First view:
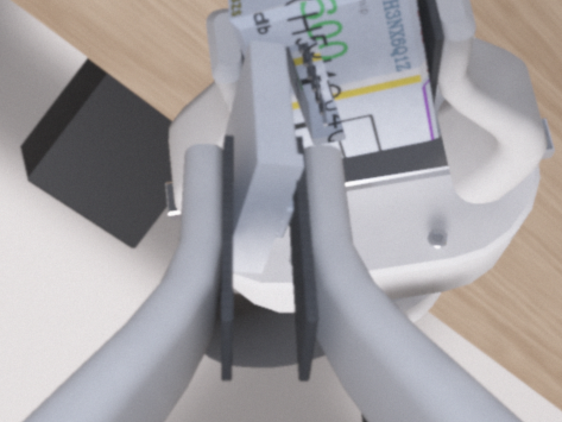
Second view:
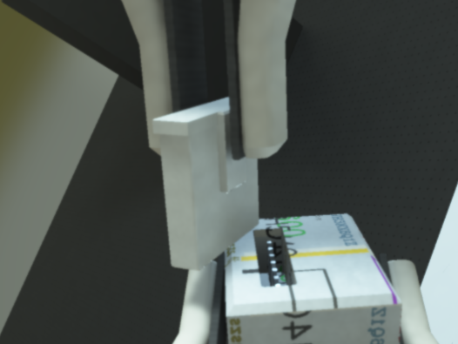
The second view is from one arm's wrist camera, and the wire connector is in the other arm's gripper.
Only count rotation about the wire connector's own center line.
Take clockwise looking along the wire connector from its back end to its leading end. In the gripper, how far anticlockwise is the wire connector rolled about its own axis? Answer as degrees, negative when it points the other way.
-10
